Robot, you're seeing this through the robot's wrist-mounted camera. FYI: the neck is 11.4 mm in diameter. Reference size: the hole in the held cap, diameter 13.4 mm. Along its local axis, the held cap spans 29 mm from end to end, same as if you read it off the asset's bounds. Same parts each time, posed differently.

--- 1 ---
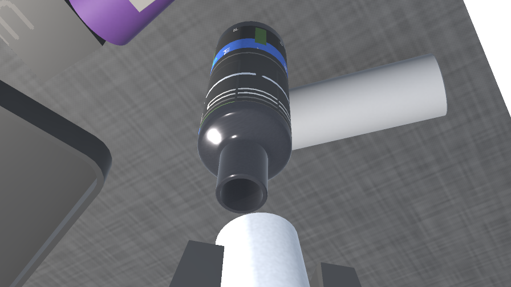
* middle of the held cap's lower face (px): [257, 243]
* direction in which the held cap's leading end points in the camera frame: [-0.10, -0.54, 0.83]

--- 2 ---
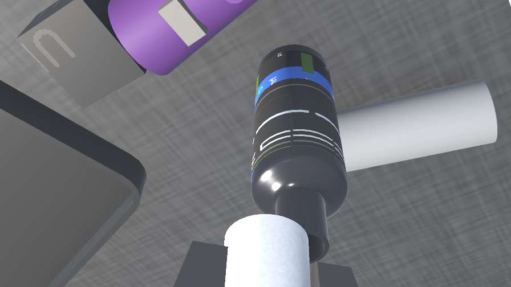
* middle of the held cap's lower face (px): [266, 240]
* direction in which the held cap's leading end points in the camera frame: [0.04, -0.66, 0.75]

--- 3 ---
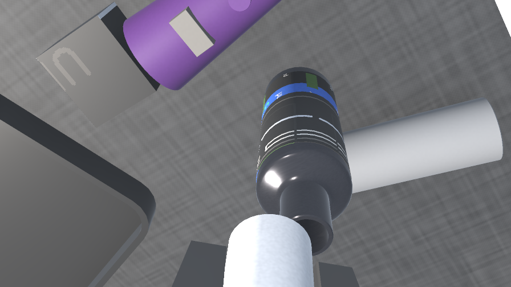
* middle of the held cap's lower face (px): [269, 246]
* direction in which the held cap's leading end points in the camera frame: [0.05, -0.48, 0.87]

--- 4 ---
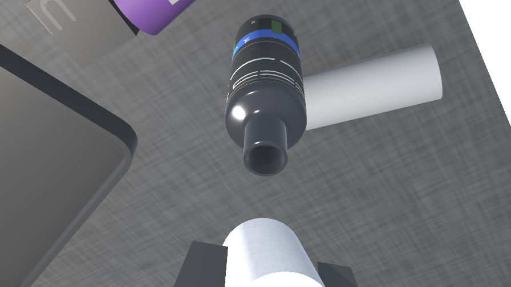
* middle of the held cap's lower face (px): [261, 257]
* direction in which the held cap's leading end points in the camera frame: [-0.10, -0.14, 0.98]

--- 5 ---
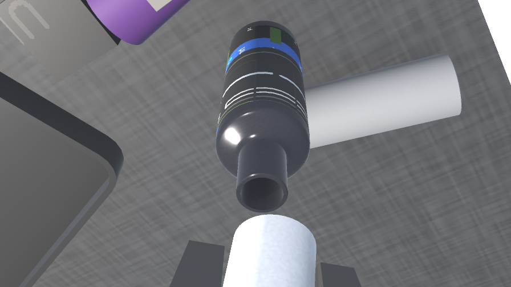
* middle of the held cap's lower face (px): [274, 243]
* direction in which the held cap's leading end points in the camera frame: [0.13, -0.58, 0.81]

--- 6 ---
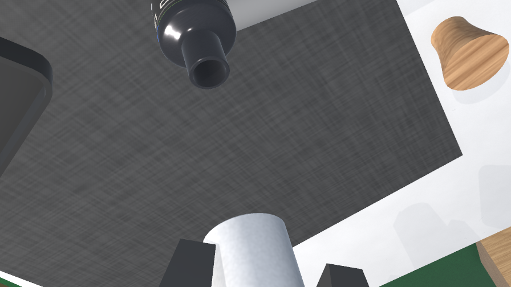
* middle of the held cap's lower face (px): [244, 235]
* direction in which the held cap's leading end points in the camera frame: [-0.24, -0.75, 0.61]

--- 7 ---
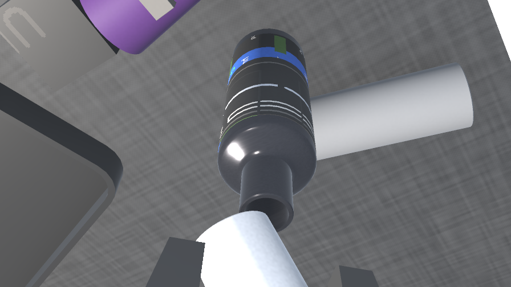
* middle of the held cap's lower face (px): [229, 236]
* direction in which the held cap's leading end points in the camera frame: [-0.45, -0.73, 0.52]

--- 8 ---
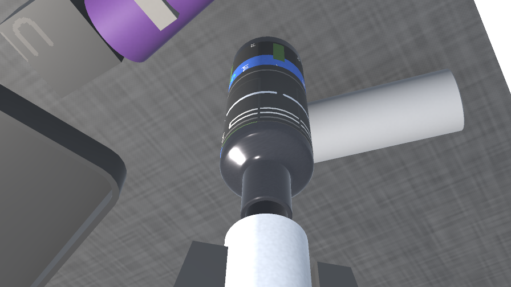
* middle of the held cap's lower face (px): [266, 243]
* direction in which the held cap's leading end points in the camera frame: [0.02, -0.57, 0.82]
